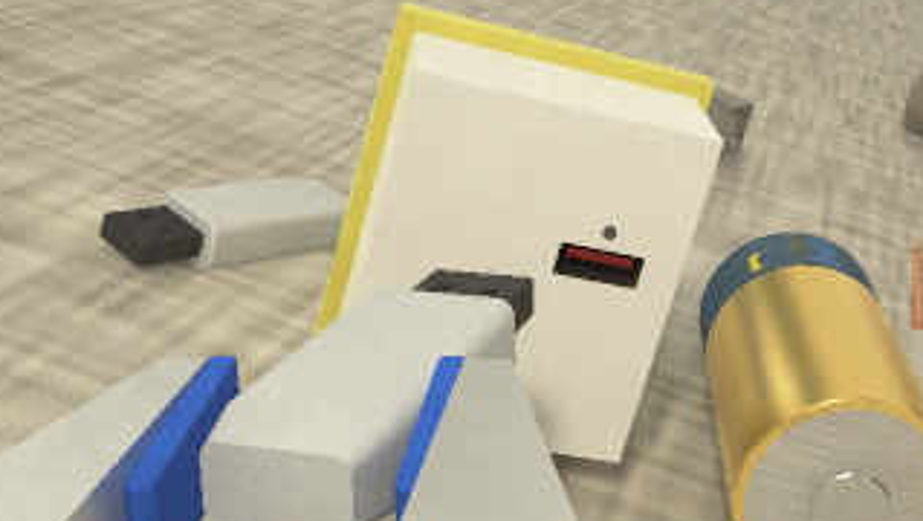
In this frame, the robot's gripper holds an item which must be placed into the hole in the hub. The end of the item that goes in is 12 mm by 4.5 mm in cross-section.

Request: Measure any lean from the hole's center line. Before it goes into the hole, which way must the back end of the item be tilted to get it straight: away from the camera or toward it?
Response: The back end must be tilted 11° away from the camera.
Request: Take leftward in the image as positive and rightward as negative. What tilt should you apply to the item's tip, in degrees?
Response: 23°
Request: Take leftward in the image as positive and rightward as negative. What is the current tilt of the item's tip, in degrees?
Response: -23°
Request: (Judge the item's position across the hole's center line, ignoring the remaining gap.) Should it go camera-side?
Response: No.
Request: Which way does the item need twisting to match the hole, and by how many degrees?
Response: Clockwise, 17°
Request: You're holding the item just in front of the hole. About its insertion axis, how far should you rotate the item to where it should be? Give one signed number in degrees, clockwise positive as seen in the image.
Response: +17°
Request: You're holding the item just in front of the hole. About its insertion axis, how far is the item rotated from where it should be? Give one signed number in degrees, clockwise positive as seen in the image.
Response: -17°
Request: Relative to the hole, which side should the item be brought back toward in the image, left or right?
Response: Right
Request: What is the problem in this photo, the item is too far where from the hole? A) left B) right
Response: A
